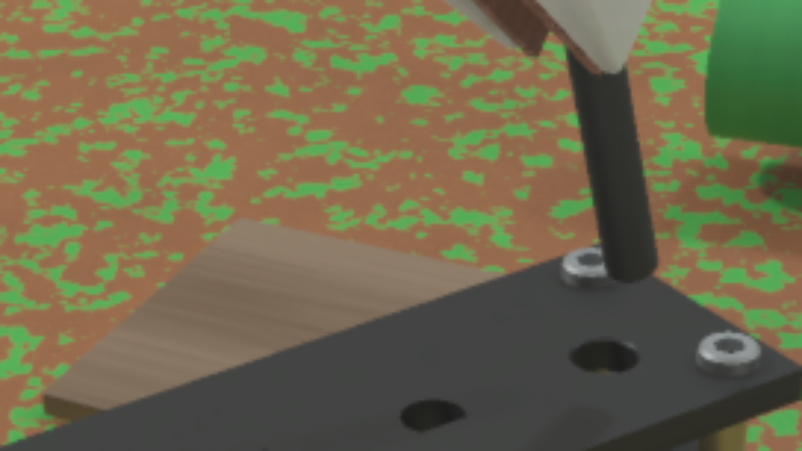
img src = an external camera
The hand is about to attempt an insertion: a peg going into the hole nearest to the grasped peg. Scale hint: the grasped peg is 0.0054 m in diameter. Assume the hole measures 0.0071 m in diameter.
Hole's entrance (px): (604, 355)
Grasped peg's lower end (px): (632, 268)
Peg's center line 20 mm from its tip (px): (606, 117)
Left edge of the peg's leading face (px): (611, 270)
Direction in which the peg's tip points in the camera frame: [0.27, 0.67, 0.69]
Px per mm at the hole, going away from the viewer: 4.7
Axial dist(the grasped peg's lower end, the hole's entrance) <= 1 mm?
No
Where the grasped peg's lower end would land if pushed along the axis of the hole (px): (626, 374)
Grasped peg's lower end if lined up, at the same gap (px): (609, 249)
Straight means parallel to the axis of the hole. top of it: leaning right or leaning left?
left
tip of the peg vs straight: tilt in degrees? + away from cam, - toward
+14°
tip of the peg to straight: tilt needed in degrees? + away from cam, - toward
-14°
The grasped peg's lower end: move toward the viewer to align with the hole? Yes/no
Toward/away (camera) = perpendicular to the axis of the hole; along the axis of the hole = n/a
No
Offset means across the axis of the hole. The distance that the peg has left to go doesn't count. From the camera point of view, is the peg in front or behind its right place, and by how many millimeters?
In front, 3.9 mm
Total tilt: 17°
